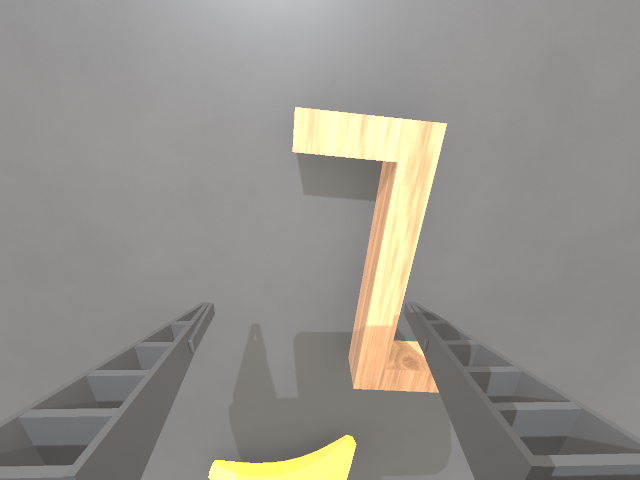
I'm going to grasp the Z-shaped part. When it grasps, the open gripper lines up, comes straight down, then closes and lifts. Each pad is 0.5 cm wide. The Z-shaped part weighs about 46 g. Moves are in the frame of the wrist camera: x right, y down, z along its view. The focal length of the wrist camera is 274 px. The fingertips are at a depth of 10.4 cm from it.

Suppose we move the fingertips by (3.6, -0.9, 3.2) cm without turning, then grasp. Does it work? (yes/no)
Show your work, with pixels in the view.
Open fingertips: (313, 273) and (457, 273)
Their height above the table: 1.3 cm
Way in: clear.
The fingers overlap it by 0.9 cm from their tips.
Width at the pads: 1.5 cm
Once gripped, the pads press on it head-on.
Weight: about 46 g
Center of mass: (384, 270), 0.1 cm horizontally from the middle of where it's gripped
The pads can hold that.
Answer: yes

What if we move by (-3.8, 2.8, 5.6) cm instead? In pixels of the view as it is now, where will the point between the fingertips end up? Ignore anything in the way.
(248, 332)

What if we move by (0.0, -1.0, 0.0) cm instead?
(310, 281)
